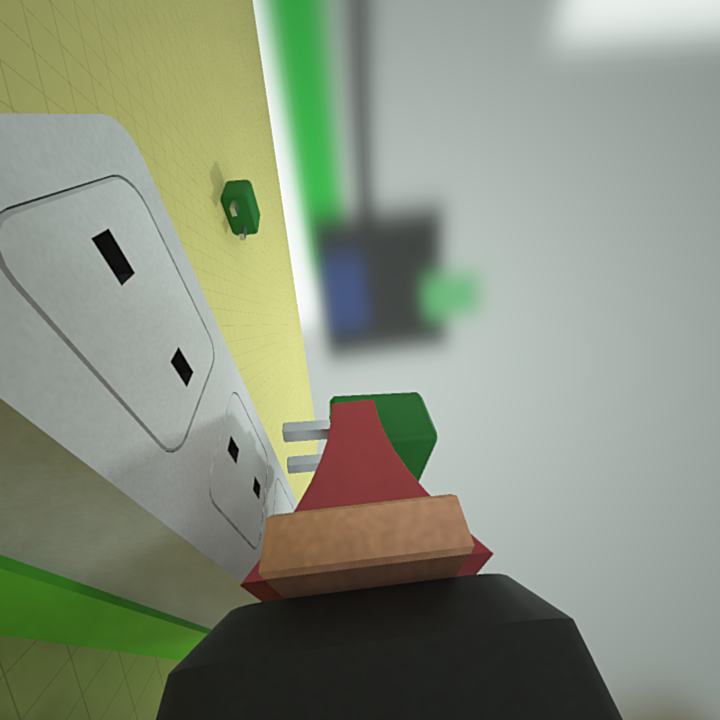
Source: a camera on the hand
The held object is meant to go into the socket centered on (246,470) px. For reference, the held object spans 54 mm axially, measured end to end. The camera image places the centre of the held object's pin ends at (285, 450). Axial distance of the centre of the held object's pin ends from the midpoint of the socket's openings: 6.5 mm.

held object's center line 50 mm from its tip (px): (410, 440)
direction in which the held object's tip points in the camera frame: [-0.98, 0.03, -0.17]
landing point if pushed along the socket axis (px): (268, 452)
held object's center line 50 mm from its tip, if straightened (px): (413, 430)
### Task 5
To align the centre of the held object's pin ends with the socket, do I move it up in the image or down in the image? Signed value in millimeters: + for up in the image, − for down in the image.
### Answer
-4.5
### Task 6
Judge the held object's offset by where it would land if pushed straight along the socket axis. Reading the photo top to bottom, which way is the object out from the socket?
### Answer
Toward the top
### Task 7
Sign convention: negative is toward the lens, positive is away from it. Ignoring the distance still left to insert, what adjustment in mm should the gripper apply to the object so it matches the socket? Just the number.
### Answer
-24.6
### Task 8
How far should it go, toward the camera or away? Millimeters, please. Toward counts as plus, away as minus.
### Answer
+24.6 mm
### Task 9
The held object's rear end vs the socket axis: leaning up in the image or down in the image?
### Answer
down
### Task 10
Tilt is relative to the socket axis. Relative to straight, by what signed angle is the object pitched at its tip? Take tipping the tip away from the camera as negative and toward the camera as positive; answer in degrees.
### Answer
+7°
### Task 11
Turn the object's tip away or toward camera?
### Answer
away
